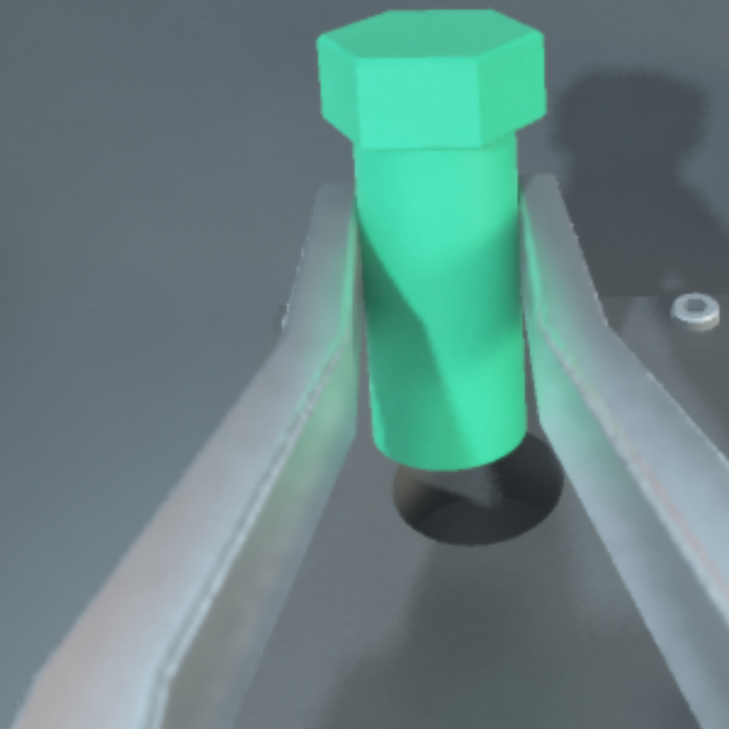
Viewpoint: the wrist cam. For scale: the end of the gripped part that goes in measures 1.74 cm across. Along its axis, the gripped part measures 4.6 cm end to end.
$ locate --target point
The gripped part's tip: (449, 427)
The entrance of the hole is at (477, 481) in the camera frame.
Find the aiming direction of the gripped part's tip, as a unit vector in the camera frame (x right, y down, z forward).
[0.04, 0.96, 0.26]
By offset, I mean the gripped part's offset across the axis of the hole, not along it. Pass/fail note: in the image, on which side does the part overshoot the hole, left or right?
Left
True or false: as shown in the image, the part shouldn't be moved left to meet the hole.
True
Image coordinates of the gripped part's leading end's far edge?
(446, 390)
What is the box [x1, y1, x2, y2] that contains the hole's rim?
[392, 424, 563, 545]
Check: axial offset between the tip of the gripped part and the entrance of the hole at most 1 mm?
no
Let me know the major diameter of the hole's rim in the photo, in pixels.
172 px
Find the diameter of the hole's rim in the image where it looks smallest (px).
121 px
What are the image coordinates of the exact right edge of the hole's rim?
(562, 471)
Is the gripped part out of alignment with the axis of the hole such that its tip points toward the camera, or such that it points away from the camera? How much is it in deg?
toward, 10 degrees
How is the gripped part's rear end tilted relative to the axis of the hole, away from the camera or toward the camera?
away
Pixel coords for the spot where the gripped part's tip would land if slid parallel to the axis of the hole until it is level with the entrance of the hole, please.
(461, 539)
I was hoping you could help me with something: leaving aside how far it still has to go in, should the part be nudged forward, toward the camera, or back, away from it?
back
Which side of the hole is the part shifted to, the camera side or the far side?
The camera side, 9.4 mm.
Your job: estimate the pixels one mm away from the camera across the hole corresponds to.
5.6
